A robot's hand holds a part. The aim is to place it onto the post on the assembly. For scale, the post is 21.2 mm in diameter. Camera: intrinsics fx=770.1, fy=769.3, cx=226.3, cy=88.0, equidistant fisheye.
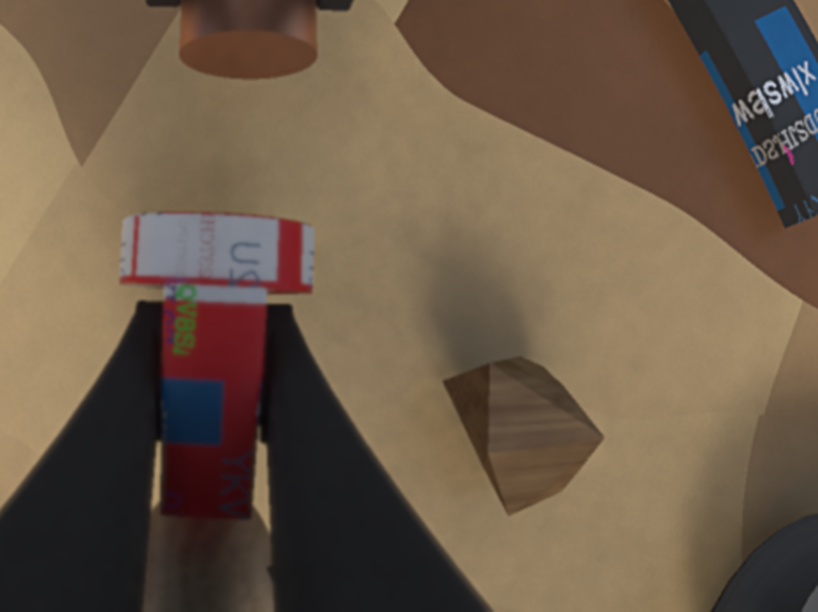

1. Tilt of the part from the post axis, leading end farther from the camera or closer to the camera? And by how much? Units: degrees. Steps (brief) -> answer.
Leading end at (218, 225)
50 mm back along its center line: (203, 564)
If it were straight, that would be at (211, 567)
The difference has a component of 2.5 px farther from the camera
At about 1.98 px/mm, that's 2.5 / 1.98 = 1.3 mm
Its rear end leans asin(1.3 / 50) = 1° that way, so its leading end points closer to the camera
So: 1° closer

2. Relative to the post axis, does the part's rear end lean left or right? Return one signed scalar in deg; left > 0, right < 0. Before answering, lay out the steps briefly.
Leading end at (218, 225)
50 mm back along its center line: (203, 564)
If it were straight, that would be at (211, 567)
The difference has a component of 8.6 px left
At about 7.1 px/mm, that's 8.6 / 7.1 = 1.2 mm
Its rear end leans asin(1.2 / 50) = 1° that way, so its leading end points right
So: 1

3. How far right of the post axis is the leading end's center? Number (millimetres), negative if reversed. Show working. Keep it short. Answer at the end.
Leading end at (218, 225), post at (248, 57)
Gap along the axis ≈ 25.8 mm
Pushed straight on, it lands at (222, 56)
Its miss has a component of 25.9 px left
Scale that way ≈ 6.56 px/mm
Offset = 25.9 / 6.56 = 3.9 mm
So: -3.9
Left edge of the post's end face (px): (178, 55)
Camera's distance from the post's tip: 11.8 cm
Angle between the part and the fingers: 55°
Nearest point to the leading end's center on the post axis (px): (246, 225)
